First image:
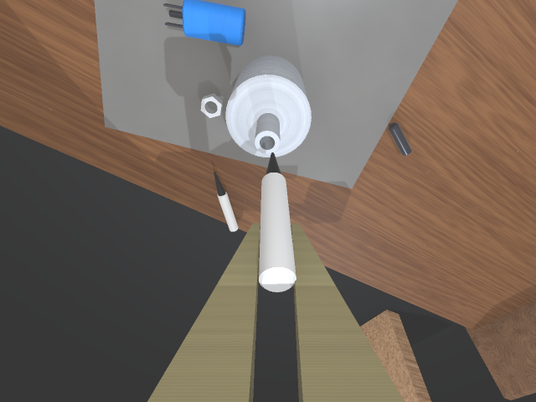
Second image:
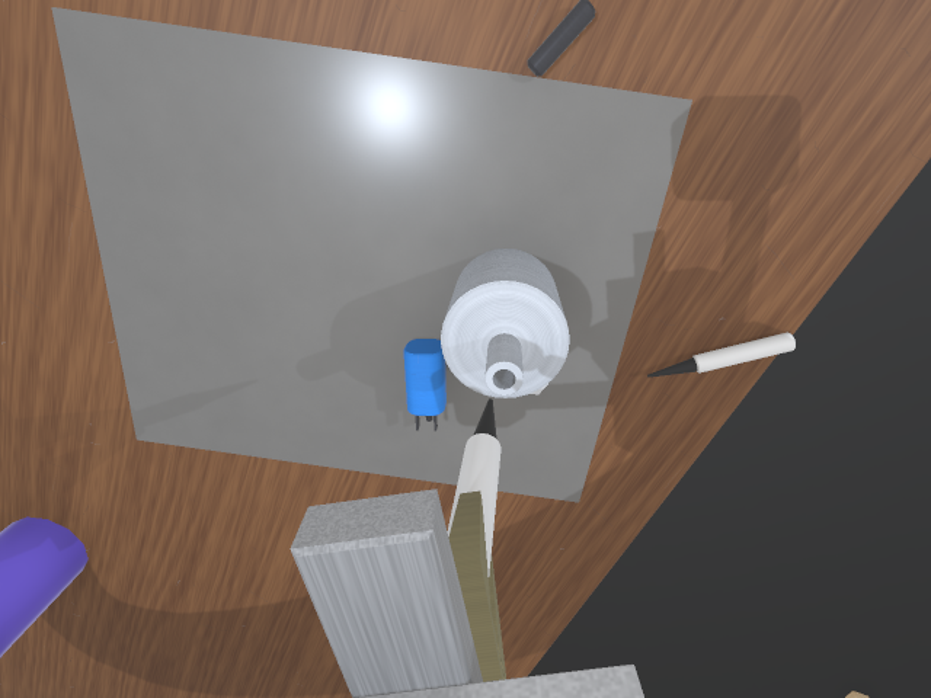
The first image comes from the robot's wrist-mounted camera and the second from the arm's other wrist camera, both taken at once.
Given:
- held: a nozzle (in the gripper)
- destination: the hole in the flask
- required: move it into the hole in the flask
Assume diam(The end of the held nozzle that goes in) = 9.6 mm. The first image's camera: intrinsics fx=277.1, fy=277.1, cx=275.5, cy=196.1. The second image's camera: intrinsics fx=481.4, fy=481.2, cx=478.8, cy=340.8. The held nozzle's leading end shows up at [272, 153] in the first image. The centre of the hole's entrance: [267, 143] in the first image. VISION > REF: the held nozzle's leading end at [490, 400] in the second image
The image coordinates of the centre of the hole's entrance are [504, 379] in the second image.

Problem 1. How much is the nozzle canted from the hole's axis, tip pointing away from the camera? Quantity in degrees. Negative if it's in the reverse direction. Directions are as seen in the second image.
1

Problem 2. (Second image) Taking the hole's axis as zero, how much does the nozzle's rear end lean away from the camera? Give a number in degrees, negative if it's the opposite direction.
-1

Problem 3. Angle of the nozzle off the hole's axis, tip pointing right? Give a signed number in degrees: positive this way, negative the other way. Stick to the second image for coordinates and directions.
2

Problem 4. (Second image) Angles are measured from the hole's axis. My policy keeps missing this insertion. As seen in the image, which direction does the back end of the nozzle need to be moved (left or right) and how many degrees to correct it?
Right, 2 degrees

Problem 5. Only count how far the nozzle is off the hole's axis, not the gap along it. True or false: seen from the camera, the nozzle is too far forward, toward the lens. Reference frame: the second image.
True

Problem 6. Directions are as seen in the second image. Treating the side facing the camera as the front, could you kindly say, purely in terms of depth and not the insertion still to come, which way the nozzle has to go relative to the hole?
Toward the back

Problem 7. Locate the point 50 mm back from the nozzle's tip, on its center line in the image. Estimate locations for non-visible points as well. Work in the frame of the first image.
[274, 204]

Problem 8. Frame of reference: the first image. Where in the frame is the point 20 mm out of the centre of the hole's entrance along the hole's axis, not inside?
[266, 157]

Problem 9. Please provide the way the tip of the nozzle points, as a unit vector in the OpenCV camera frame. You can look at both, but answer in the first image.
[-0.03, -0.57, 0.82]

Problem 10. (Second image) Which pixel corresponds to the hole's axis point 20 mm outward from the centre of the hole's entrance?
[503, 402]

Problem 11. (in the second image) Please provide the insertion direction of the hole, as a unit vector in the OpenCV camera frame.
[0.05, -0.41, 0.91]

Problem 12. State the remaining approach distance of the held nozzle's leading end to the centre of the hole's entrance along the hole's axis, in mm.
23.9 mm

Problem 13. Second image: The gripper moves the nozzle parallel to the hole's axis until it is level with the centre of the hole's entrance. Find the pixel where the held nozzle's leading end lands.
[492, 372]

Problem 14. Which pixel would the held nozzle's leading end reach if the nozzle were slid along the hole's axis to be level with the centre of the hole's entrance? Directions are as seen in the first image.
[273, 136]

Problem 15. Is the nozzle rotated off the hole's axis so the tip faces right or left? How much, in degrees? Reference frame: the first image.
Left, 1°

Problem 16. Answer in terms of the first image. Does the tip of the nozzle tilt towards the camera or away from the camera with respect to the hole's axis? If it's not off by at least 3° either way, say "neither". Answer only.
neither

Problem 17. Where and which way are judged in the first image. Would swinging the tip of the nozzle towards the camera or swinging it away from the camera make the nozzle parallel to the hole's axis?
Towards
